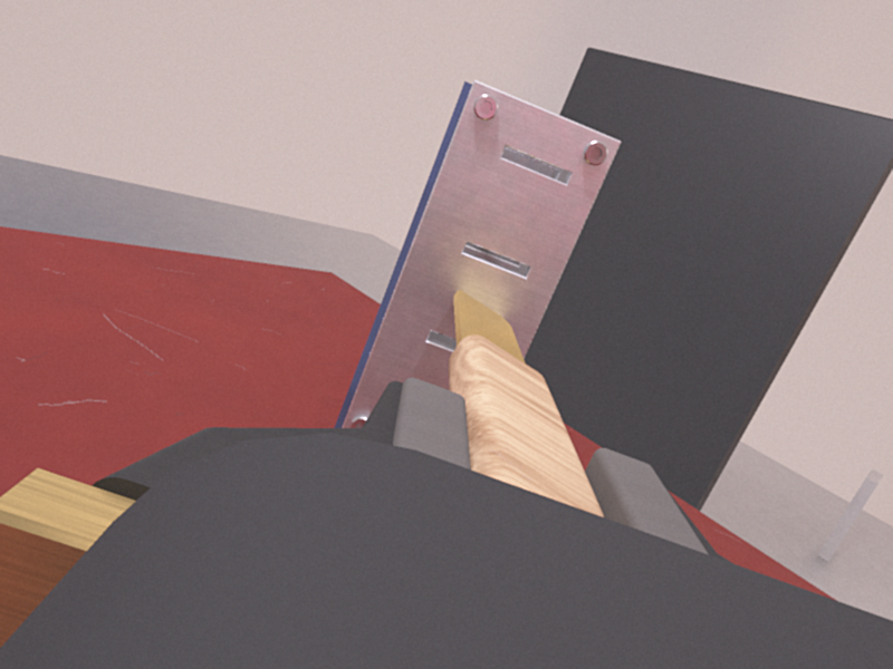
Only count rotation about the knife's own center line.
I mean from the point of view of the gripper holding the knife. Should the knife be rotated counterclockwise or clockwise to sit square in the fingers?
counterclockwise
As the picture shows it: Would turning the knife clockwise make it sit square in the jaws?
no
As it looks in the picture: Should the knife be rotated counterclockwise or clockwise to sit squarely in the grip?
counterclockwise
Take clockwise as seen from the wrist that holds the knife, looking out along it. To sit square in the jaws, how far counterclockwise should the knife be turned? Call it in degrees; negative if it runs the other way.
+12.0
